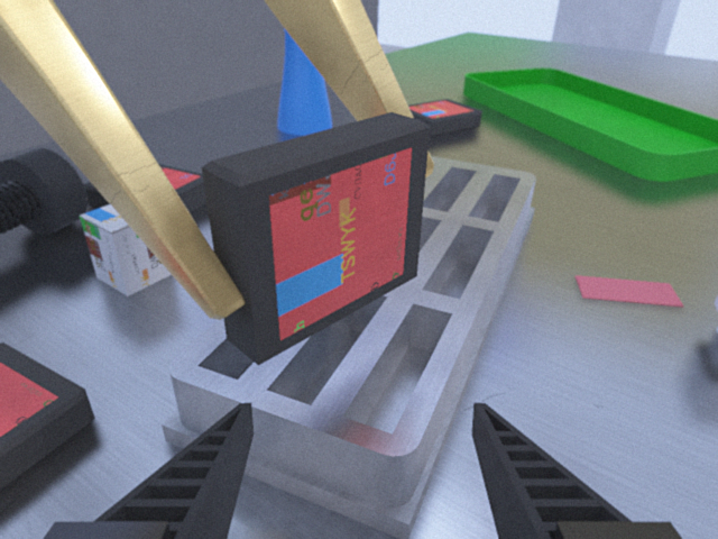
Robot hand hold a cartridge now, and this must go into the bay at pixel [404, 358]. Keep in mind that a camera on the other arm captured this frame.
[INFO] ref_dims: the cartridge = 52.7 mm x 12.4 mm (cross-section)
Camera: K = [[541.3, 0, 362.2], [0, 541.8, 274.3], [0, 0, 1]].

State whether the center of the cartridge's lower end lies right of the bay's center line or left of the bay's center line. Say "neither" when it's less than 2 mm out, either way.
left
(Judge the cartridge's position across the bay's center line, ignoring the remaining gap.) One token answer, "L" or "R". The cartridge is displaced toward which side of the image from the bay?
L
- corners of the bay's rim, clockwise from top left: (413, 303), (452, 313), (392, 434), (342, 416)
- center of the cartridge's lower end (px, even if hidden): (330, 309)
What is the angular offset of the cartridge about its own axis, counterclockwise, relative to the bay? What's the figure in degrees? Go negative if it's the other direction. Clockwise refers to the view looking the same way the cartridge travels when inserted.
-22
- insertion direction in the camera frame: [-0.02, 0.85, 0.53]
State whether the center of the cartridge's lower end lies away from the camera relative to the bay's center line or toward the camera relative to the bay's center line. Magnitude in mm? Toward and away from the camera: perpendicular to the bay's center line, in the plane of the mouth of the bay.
toward, 6 mm
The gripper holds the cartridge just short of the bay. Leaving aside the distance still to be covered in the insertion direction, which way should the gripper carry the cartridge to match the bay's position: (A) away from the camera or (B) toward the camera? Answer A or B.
A
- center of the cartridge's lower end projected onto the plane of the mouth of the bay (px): (331, 370)
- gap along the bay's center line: 20 mm
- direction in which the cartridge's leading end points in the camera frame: [-0.02, 0.85, 0.53]
